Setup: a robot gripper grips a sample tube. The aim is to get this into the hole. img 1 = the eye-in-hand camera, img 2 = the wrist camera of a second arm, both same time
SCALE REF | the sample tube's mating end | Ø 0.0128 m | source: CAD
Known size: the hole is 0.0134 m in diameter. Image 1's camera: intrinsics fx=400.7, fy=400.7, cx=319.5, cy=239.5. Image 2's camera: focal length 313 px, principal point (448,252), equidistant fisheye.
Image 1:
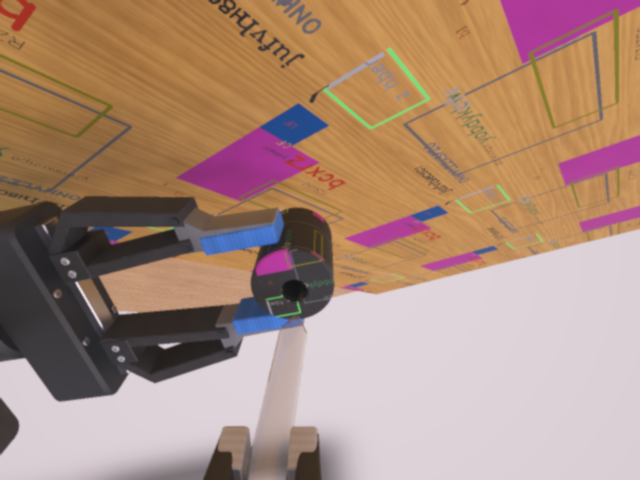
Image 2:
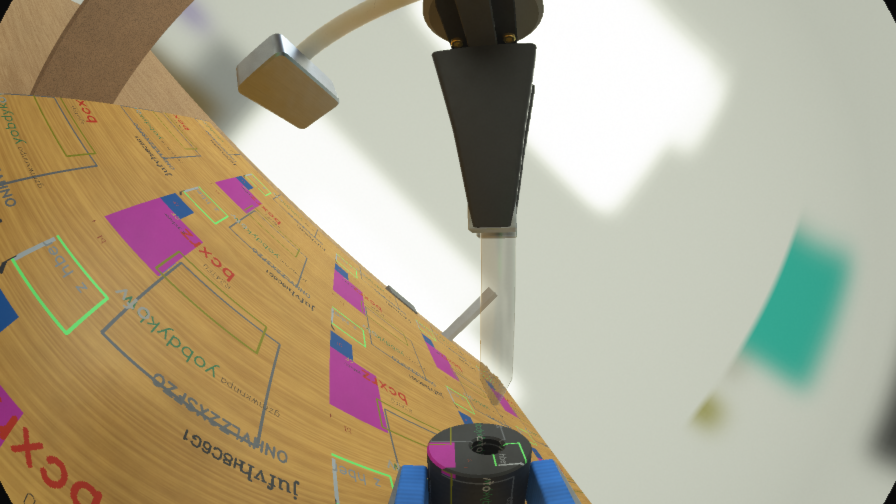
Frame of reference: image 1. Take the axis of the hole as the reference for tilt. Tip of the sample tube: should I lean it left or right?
Left.
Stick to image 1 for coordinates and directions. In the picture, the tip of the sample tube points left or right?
right
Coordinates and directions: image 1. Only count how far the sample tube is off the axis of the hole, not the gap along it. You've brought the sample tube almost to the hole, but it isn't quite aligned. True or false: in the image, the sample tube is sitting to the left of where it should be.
False
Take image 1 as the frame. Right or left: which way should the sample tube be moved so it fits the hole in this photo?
left
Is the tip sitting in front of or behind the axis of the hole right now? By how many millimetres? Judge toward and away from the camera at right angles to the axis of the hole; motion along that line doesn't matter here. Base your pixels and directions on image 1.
1.8 mm behind
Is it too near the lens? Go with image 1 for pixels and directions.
No
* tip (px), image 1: (296,318)
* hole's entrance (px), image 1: (294,291)
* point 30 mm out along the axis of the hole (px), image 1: (290,329)
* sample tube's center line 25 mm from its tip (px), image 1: (289,355)
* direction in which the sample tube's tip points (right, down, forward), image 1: [0.06, -0.45, 0.89]
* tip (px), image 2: (494,403)
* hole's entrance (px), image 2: (487,445)
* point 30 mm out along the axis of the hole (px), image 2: (490,380)
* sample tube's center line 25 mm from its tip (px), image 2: (497,345)
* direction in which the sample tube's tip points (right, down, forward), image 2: [0.01, 1.00, 0.01]
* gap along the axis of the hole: 19.1 mm
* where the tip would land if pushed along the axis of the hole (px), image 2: (492,442)
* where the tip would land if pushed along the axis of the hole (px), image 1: (298,295)
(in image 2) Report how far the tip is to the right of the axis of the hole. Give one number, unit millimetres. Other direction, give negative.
2.2
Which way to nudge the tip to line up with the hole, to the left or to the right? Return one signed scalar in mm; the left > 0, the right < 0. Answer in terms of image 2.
2.2
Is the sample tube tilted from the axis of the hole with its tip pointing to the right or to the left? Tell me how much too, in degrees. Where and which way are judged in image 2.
0°
